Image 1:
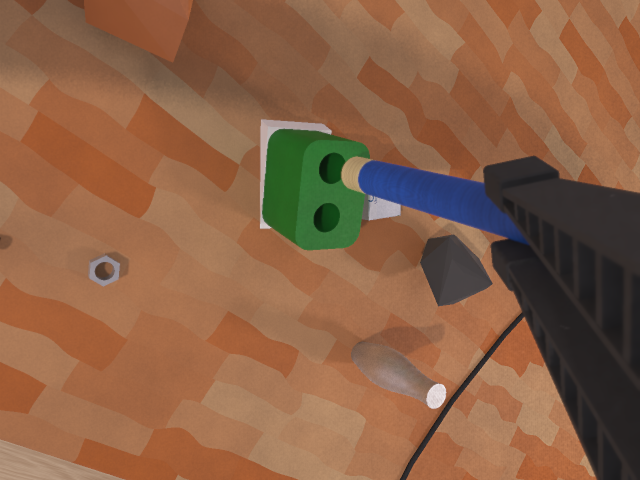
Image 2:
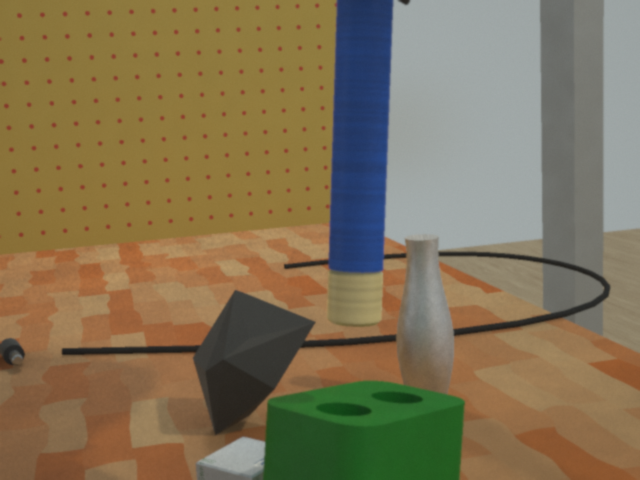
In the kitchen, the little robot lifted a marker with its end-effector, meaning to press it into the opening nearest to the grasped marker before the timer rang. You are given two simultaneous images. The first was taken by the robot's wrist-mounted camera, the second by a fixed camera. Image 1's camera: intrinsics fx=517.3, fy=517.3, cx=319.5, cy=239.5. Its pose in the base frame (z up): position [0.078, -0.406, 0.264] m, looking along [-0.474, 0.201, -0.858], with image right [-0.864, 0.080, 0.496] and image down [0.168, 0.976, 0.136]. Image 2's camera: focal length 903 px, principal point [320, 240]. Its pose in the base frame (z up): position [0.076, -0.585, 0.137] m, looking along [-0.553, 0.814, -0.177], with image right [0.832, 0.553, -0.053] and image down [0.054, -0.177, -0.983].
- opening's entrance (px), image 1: [332, 168]
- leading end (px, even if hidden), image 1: [354, 173]
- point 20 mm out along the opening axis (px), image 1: [355, 176]
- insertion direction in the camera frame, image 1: [-0.48, -0.30, 0.82]
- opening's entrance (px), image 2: [343, 409]
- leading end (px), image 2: [353, 322]
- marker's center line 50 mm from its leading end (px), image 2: [360, 132]
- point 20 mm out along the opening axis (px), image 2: [348, 336]
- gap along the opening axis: 24.4 mm
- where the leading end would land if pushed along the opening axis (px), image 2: [348, 413]
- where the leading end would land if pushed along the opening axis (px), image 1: [326, 162]
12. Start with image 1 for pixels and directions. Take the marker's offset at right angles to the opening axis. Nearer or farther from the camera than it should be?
nearer
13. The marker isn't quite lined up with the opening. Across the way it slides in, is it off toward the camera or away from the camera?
toward
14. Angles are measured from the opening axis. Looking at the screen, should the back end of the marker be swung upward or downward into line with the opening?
downward
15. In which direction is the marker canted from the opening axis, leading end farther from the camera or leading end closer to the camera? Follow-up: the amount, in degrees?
farther, 2 deg
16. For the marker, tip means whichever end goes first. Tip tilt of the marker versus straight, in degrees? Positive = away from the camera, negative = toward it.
+2°
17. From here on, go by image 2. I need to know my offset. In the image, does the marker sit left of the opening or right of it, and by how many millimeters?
Right of it, 1.3 mm
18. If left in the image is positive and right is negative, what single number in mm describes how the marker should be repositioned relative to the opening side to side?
+1.3 mm
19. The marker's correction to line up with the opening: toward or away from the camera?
Away
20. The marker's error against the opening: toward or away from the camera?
Toward
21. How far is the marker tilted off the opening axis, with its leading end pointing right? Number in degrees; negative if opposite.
+1
